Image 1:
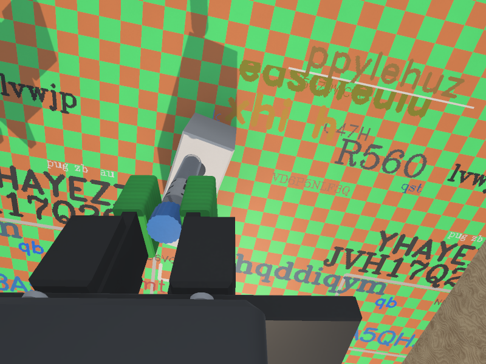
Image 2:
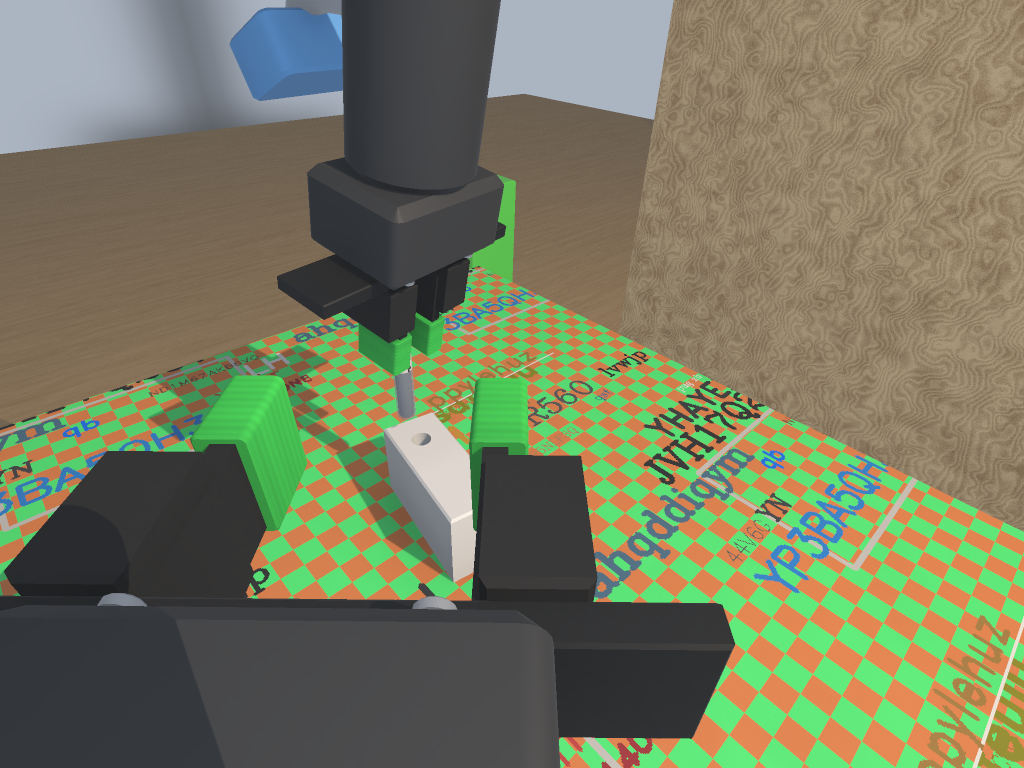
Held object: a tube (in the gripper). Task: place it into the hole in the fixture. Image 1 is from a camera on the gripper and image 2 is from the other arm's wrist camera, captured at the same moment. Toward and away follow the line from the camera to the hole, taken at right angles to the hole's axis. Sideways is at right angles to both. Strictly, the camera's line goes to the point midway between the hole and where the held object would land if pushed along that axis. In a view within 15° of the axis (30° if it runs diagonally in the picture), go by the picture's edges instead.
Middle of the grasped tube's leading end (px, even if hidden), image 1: (192, 162)
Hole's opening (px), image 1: (196, 169)
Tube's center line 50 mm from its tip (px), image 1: (169, 217)
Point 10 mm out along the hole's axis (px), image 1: (193, 177)
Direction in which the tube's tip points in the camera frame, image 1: [0.00, -0.43, 0.90]
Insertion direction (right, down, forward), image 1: [0.00, -0.43, 0.90]
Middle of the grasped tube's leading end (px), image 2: (406, 414)
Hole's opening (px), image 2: (421, 439)
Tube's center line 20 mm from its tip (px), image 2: (403, 382)
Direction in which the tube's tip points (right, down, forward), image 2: [-0.03, 0.81, 0.58]
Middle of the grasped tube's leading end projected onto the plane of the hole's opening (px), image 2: (408, 431)
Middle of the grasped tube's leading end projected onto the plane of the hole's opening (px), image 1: (195, 154)
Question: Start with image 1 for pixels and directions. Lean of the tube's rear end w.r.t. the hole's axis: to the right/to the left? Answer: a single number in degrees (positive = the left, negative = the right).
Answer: 0
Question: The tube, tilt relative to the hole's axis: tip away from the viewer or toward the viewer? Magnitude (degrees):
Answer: 0°
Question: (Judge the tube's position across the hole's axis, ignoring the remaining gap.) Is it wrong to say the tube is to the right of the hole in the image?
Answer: Yes
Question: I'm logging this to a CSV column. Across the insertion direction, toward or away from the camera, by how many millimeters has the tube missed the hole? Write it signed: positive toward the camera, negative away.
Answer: 8.3
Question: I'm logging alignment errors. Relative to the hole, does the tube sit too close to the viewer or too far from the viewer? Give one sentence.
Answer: It sits too close to the viewer.
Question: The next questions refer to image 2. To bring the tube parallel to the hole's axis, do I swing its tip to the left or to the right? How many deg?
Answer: 0°
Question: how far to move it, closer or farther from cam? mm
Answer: closer, 6.6 mm
